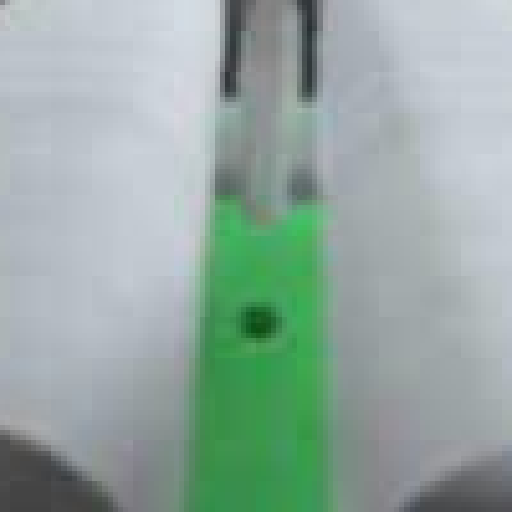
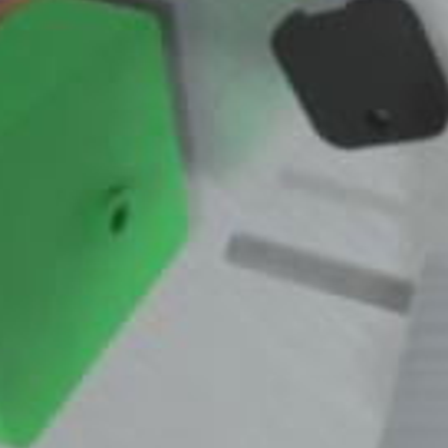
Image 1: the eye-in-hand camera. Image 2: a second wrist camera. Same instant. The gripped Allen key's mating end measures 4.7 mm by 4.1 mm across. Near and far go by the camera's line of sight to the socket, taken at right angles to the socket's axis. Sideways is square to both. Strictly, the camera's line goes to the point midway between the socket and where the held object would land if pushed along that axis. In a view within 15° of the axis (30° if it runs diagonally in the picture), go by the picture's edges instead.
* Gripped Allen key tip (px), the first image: (262, 211)
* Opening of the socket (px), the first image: (257, 320)
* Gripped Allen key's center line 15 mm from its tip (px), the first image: (266, 108)
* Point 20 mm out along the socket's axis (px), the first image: (262, 203)
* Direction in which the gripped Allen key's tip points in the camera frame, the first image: [-0.02, 0.76, 0.64]
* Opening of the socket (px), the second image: (120, 218)
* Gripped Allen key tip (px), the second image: (232, 246)
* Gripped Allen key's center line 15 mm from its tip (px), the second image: (329, 274)
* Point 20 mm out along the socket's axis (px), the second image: (243, 254)
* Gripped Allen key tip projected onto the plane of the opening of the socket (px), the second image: (124, 214)
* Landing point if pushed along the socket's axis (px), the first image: (258, 314)
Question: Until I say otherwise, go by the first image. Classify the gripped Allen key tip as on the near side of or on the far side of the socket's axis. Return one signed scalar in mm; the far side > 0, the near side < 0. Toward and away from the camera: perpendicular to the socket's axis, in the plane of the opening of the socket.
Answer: 0.8
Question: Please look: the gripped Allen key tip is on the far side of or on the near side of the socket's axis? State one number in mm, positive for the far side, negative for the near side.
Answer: 0.8
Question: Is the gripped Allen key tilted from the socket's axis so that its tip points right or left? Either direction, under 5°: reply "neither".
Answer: neither
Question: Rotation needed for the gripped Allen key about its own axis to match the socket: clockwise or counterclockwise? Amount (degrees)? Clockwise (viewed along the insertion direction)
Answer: Unclear from this view: probably between 20° clockwise and 8° counterclockwise. I'd look again from closer, or from another side.
